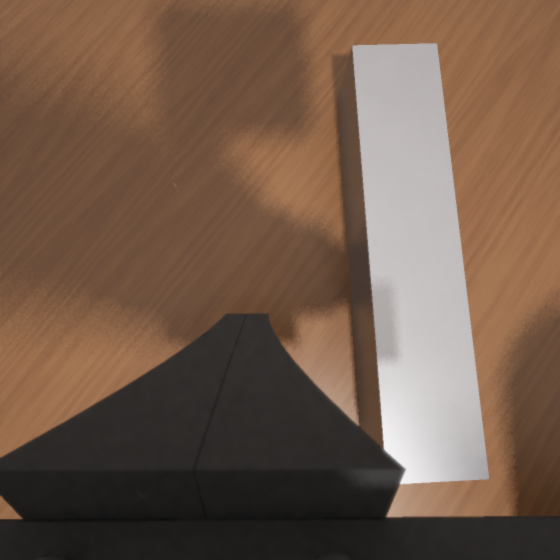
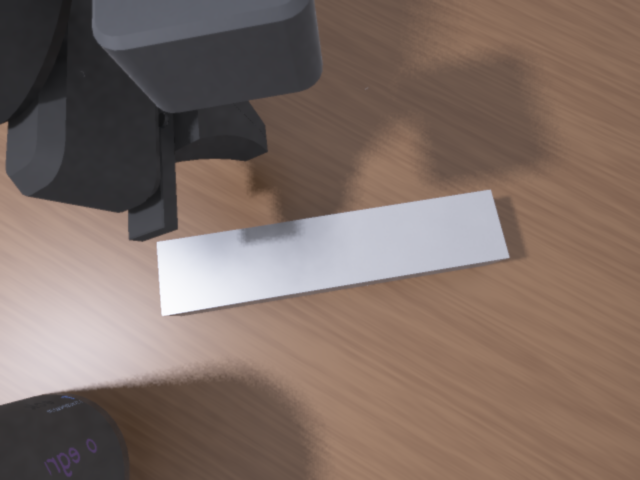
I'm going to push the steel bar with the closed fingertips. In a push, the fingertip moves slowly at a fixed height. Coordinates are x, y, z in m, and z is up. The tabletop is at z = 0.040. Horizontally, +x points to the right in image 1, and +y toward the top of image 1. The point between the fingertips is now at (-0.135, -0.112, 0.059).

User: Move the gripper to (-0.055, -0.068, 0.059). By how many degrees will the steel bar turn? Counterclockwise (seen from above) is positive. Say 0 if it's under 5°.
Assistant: 0

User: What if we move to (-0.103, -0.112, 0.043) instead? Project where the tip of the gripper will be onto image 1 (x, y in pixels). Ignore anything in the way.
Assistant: (331, 325)
